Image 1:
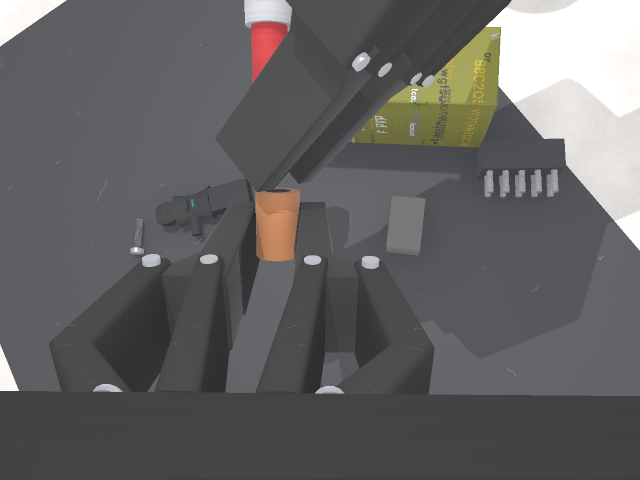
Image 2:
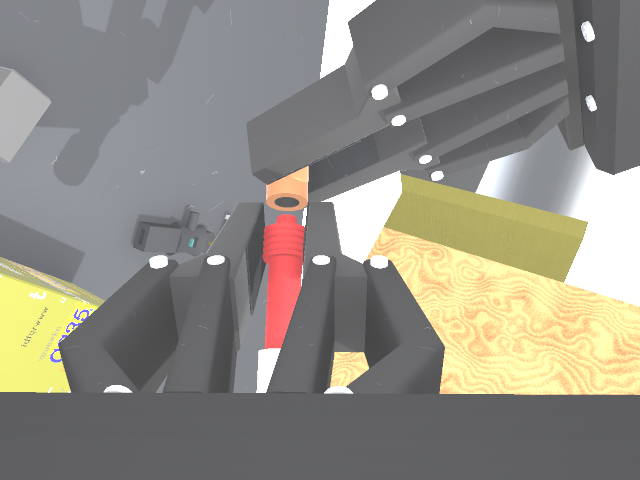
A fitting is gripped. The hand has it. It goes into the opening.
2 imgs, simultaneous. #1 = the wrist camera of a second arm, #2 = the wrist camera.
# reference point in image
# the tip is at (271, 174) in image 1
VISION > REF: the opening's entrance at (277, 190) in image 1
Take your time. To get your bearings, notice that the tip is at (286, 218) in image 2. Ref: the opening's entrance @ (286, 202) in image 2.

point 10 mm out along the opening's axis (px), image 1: (277, 162)
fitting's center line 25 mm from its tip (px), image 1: (270, 101)
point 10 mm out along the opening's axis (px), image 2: (286, 227)
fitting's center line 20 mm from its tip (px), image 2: (285, 269)
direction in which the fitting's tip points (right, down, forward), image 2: [0.00, -0.93, 0.36]
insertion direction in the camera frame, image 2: [0.00, -0.93, 0.36]
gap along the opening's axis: 5 mm
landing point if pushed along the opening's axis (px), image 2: (287, 205)
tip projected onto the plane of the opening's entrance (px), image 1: (272, 190)

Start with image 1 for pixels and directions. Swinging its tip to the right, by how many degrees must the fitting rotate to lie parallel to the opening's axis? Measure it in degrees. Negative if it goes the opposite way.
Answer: 0.0

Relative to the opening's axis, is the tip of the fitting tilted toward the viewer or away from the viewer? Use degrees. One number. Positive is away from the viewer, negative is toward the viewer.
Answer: 0.0

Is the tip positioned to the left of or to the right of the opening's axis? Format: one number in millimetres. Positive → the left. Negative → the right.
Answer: 2

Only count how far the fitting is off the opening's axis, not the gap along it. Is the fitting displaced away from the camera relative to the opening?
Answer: Yes

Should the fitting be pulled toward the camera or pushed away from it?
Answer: pulled

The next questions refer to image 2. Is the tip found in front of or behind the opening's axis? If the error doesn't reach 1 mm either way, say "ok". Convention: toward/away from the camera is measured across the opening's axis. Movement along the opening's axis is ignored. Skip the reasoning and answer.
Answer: behind

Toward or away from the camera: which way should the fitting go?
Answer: Toward the camera
